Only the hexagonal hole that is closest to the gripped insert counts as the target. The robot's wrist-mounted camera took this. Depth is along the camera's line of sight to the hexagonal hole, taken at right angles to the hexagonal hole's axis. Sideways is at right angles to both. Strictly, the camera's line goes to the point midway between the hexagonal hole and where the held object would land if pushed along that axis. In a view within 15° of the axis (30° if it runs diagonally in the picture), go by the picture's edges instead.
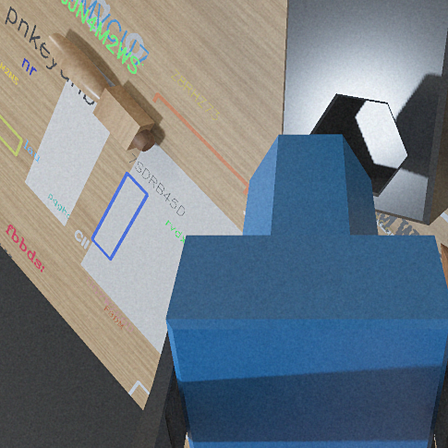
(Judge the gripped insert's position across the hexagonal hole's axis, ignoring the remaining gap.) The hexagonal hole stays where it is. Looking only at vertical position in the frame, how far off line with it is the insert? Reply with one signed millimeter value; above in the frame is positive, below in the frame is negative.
-2 mm
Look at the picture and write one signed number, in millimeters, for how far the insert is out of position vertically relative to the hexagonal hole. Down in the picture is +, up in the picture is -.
+2 mm
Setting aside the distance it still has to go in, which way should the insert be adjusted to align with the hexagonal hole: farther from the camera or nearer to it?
Farther
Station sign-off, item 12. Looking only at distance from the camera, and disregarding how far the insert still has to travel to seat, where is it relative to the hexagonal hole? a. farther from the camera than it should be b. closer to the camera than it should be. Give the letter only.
b
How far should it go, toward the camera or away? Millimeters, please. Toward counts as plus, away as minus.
-3 mm
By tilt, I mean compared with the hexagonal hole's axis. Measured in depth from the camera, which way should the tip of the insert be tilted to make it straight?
Toward the camera
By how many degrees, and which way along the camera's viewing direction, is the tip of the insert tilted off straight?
16.9° away from the camera
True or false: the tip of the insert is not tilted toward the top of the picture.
False
